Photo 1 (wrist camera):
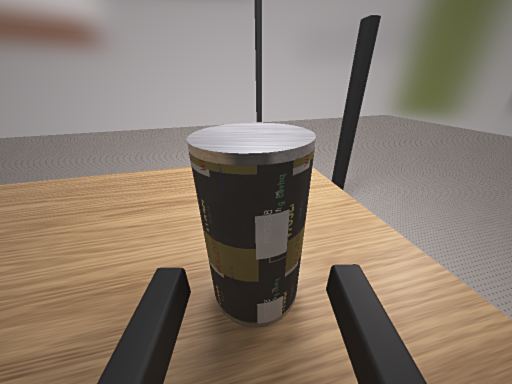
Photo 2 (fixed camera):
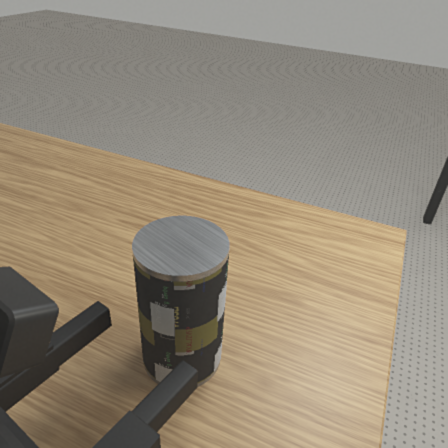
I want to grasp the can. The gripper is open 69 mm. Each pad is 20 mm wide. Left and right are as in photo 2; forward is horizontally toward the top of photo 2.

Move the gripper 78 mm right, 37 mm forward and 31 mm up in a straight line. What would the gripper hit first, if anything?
The can
